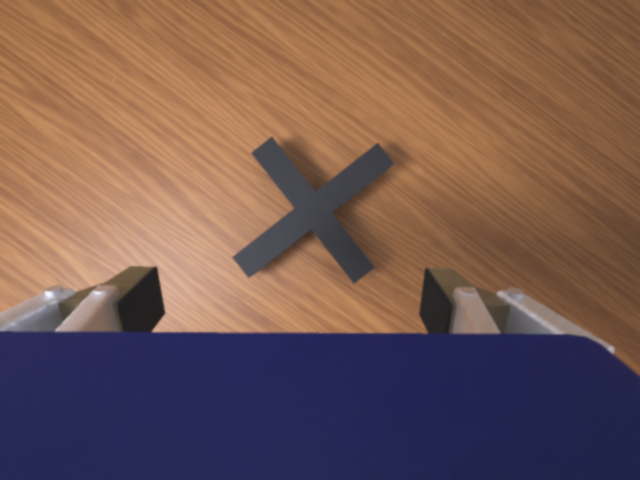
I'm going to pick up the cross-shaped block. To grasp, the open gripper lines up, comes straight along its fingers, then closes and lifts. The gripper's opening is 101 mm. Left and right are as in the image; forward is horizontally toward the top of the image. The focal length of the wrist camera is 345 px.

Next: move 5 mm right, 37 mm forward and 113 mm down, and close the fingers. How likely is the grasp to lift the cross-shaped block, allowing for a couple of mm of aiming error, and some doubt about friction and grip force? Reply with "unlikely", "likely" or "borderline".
borderline
